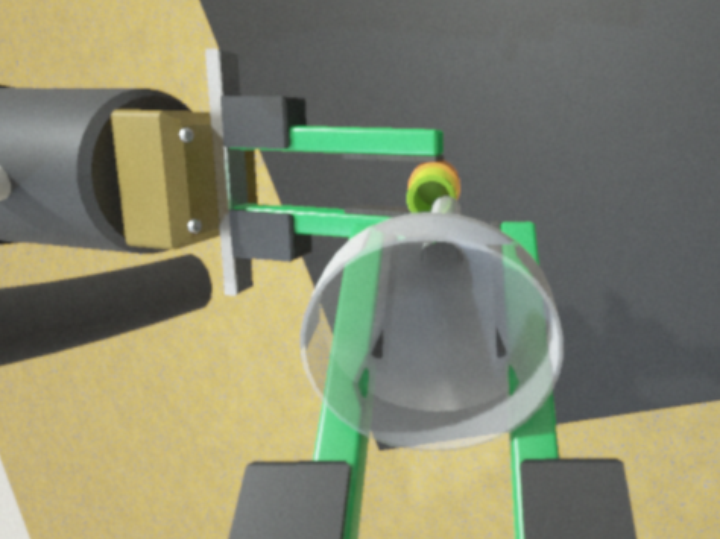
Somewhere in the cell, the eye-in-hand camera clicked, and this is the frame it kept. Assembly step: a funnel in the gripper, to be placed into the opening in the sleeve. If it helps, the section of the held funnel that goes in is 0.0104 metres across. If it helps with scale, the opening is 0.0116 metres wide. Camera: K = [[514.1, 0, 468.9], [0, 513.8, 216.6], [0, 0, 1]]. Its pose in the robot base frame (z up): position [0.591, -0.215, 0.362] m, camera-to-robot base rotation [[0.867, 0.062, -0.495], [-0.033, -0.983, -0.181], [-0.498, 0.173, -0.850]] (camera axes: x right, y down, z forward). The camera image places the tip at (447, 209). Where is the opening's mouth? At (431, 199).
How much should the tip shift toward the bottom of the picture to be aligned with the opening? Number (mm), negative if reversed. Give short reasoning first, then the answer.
Tip at (447, 209), opening at (431, 199)
Gap along the axis ≈ 5.5 mm
Pushed straight in, it lands at (447, 206)
Its miss has a component of 7.1 px toward the bottom of the picture
Scale that way ≈ 3.17 px/mm
Offset = 7.1 / 3.17 = 2.2 mm
Answer: -2.2

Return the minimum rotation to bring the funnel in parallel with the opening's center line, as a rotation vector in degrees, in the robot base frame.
[-10, 2, 6]

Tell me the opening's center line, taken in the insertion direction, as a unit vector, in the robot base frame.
[-0.53, 0.01, -0.85]

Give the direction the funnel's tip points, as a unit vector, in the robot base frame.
[-0.48, 0.22, -0.85]

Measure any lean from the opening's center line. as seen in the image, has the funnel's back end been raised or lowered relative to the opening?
it's been lowered.

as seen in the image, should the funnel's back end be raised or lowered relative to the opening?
it should be raised.

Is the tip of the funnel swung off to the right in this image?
Yes.

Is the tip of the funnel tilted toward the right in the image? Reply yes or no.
yes

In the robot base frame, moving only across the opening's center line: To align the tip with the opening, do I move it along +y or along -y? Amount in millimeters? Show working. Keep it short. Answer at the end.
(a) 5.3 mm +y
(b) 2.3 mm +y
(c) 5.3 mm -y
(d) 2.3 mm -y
Move right ≈ -4.8 mm, along [0.85, -0.03, -0.53]
Move toward the bottom of the picture ≈ -2.2 mm, along [-0.04, -1.00, 0.00]
y: -4.8 × -0.03 + -2.2 × -1.0 = 2.3 mm
Answer: b

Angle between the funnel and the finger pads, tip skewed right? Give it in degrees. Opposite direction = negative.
0
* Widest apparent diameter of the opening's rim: 37 px
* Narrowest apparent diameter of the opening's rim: 36 px
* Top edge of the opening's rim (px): (431, 180)
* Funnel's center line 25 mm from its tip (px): (443, 245)
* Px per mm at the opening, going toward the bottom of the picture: 3.2
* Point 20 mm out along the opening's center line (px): (429, 211)
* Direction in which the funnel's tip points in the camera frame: [0.00, -0.39, 0.92]
